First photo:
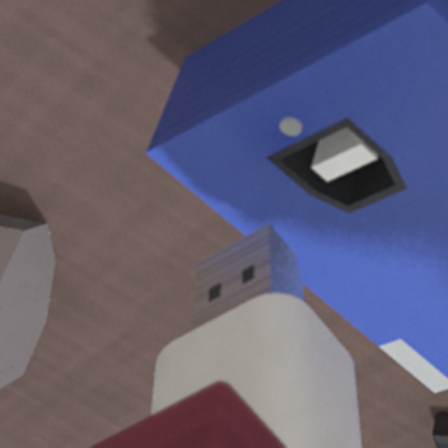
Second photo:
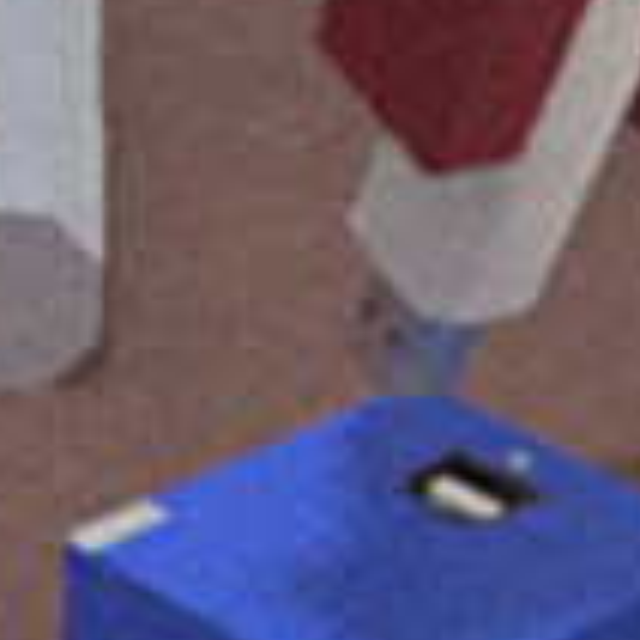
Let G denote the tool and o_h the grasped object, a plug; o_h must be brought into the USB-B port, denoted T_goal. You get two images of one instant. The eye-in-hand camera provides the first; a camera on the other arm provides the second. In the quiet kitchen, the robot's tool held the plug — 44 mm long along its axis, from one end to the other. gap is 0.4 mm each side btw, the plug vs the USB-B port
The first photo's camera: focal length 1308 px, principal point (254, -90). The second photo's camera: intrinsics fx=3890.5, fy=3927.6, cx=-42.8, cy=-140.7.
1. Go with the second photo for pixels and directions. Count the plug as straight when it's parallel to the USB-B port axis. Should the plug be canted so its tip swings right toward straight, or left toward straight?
Right
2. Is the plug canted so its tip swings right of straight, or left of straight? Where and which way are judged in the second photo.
Left
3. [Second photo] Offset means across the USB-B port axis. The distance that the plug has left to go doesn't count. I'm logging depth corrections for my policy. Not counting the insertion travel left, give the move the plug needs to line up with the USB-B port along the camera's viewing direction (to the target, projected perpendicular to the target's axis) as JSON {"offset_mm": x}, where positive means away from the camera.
{"offset_mm": -6}
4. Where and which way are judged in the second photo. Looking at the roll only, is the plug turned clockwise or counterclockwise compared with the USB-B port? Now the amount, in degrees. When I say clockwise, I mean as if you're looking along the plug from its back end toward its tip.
clockwise, 10 degrees
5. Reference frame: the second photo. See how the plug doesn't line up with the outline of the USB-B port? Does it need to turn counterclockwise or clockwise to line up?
counterclockwise
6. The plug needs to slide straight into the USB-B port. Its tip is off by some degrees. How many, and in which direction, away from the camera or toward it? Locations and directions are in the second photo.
13 degrees, away from the camera.
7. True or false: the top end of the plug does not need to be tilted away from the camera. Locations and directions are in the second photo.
False
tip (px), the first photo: (255, 267)
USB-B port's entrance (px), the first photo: (342, 169)
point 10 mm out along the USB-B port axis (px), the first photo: (319, 257)
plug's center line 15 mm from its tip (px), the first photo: (255, 390)
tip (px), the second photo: (393, 365)
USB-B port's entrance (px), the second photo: (465, 489)
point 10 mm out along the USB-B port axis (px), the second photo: (474, 382)
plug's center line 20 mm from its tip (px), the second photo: (471, 190)
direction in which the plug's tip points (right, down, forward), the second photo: [-0.26, 0.78, 0.56]
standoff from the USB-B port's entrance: 8 mm
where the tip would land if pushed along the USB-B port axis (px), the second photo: (386, 448)
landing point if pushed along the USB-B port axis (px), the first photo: (275, 200)
